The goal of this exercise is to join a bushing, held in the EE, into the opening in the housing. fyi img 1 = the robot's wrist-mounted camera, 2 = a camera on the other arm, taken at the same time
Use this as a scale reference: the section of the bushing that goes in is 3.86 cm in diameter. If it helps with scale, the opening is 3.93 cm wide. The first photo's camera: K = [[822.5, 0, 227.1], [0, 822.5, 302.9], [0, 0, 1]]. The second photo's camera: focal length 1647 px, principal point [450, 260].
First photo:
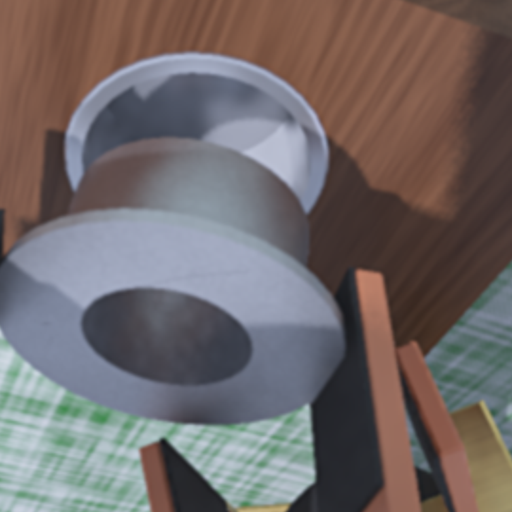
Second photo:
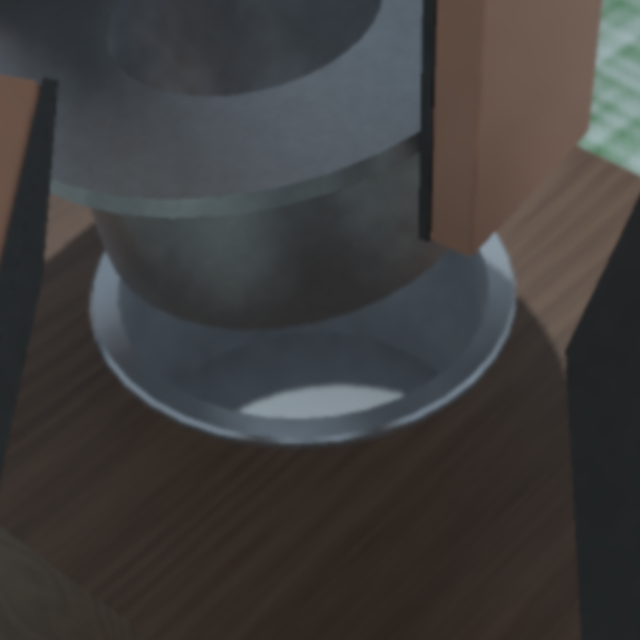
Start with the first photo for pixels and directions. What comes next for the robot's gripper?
Swing the bushing's tail end 7 degrees right and 5 degrees toward the camera, pivoting on its leading end. Shift the bushing 1 mm right and 1 mm toward the camera. Then guide it straight in.
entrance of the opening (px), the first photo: [196, 170]
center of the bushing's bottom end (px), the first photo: [190, 227]
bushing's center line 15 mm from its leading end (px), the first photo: [175, 300]
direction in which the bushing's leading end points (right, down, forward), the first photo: [0.13, -0.80, 0.58]
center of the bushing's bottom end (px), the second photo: [291, 191]
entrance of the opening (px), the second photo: [304, 281]
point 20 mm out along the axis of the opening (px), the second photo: [298, 132]
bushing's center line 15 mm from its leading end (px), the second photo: [261, 72]
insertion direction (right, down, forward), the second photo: [-0.03, 0.74, 0.67]
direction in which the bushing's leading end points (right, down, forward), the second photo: [0.13, 0.72, 0.68]
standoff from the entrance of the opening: 13 mm
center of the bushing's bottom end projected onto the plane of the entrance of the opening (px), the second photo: [296, 285]
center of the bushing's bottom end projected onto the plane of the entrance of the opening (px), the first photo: [193, 174]
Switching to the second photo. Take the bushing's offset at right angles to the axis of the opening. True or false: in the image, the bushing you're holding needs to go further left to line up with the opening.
False
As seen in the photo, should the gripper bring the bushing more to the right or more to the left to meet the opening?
It should bring it more to the right.
